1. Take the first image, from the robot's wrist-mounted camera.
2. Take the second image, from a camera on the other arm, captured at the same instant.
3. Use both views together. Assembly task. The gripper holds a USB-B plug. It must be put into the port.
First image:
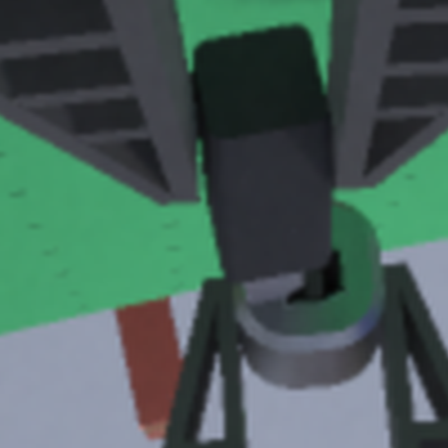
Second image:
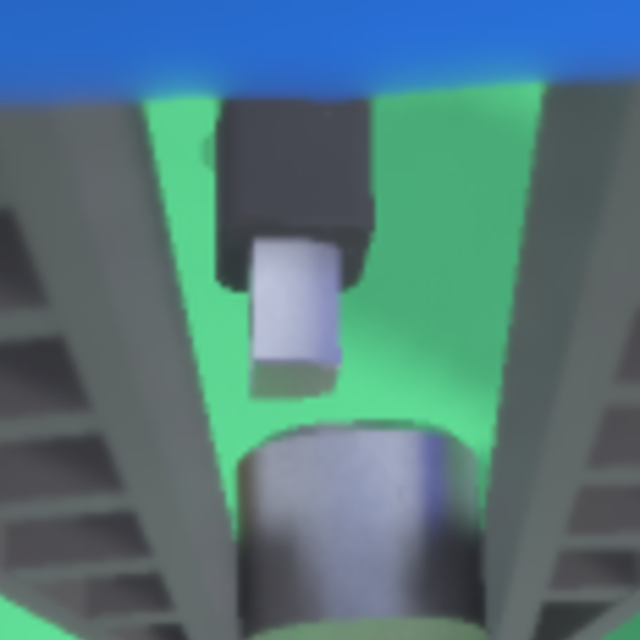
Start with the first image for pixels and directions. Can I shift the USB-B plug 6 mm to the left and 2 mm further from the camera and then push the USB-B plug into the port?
Not yet. That move goes the wrong way. Roll the USB-B plug 8 degrees clockwise, as seen from its tail end. Shift the USB-B plug 6 mm to the right and 2 mm further from the camera. Then slide it straight in.
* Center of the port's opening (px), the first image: (313, 272)
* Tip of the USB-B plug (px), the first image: (270, 271)
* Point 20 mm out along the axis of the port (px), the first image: (313, 206)
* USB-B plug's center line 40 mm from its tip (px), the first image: (261, 104)
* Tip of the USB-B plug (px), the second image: (294, 381)
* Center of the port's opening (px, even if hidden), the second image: (364, 457)
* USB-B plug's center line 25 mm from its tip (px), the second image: (291, 137)
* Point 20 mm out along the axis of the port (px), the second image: (356, 250)
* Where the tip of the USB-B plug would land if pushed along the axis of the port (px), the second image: (296, 452)
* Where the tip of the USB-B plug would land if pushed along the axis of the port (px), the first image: (272, 291)
